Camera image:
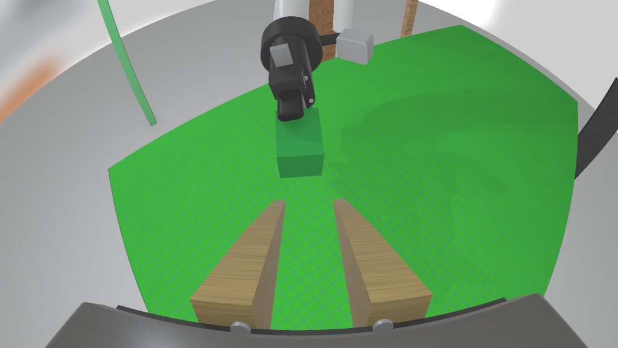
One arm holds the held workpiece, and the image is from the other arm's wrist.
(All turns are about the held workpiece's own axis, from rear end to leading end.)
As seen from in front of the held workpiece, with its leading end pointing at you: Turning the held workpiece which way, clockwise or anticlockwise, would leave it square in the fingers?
anticlockwise
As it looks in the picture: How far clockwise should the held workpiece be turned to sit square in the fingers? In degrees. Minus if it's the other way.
-11
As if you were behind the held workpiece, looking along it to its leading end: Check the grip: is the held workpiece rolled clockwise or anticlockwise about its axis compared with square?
anticlockwise
